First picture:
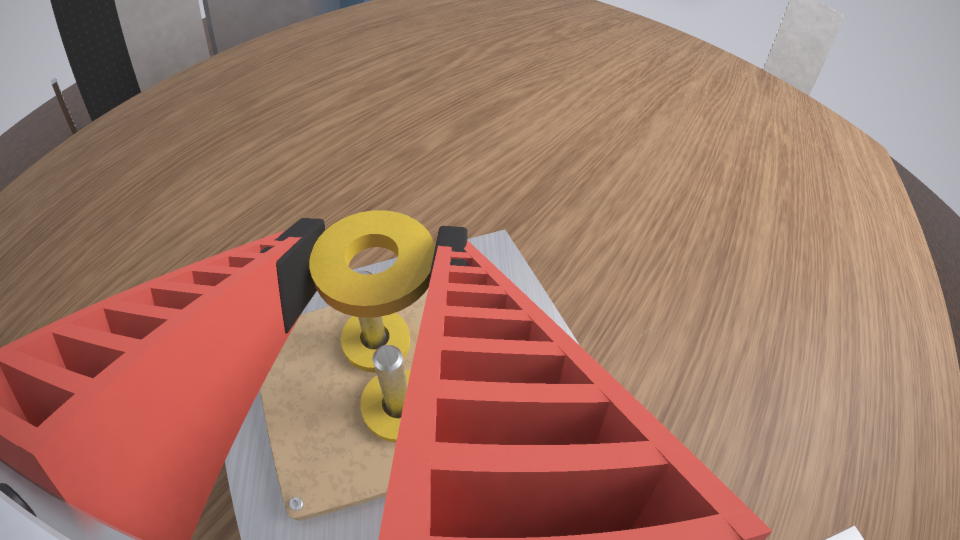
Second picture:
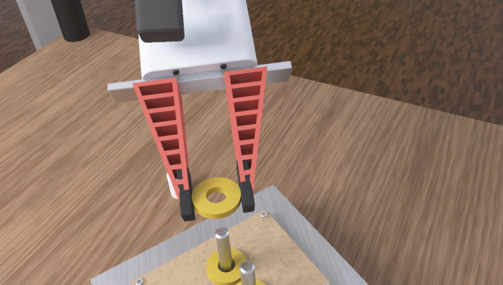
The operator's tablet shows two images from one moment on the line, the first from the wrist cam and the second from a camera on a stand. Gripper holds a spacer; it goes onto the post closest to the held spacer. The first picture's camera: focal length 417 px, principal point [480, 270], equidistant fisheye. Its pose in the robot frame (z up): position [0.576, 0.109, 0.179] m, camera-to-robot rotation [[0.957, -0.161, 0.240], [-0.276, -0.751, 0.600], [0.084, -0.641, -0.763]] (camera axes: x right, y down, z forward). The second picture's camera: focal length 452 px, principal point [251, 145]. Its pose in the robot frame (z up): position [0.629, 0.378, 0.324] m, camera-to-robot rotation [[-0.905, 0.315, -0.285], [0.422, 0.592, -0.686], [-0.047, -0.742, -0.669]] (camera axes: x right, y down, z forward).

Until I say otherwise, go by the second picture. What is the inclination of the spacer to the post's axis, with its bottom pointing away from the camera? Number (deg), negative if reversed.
0.3
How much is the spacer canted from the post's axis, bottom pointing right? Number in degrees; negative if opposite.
-0.9
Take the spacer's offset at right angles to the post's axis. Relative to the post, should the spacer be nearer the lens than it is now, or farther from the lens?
Farther
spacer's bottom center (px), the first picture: [374, 266]
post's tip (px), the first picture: [387, 356]
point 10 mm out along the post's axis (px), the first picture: [384, 341]
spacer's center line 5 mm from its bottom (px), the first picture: [371, 253]
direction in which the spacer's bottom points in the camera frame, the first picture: [-0.07, 0.65, 0.76]
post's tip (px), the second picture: [221, 231]
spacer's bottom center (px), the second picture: [216, 200]
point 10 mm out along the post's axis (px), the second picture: [220, 223]
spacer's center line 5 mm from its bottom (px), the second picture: [216, 195]
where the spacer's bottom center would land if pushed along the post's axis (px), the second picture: [222, 236]
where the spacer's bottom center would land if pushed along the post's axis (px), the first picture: [388, 344]
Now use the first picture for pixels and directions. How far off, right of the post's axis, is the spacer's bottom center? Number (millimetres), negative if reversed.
1.2
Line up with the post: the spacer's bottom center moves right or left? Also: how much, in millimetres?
left, 1.2 mm
